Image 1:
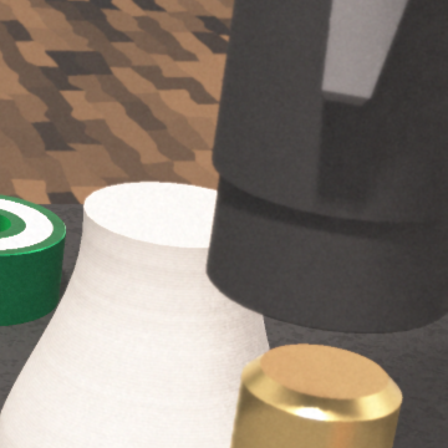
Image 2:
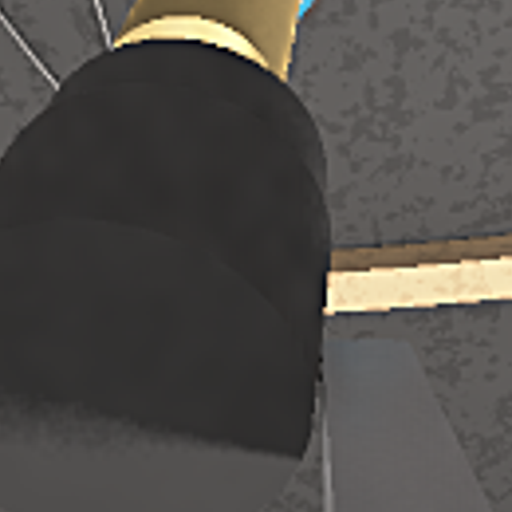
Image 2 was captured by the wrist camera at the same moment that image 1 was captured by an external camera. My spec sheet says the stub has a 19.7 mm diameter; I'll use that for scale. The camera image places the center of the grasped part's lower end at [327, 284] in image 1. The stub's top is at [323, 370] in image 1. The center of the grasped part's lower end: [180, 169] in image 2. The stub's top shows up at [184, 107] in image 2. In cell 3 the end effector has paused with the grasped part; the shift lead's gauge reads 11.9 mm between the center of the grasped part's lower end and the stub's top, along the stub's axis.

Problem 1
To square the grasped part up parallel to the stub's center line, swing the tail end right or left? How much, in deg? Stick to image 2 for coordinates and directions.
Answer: 0 degrees

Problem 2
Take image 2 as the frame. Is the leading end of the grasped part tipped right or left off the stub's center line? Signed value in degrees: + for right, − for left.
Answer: 0

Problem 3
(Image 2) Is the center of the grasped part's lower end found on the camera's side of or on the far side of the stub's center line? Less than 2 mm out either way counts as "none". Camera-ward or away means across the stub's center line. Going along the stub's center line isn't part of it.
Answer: none

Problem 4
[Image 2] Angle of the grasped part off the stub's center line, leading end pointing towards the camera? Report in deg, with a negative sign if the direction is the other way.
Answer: 0
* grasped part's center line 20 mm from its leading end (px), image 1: [355, 126]
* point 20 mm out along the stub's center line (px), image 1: [351, 220]
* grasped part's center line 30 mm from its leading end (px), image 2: [126, 329]
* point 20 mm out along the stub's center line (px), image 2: [153, 192]
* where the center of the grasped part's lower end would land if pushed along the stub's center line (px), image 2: [196, 120]
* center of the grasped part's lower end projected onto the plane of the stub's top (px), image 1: [311, 373]
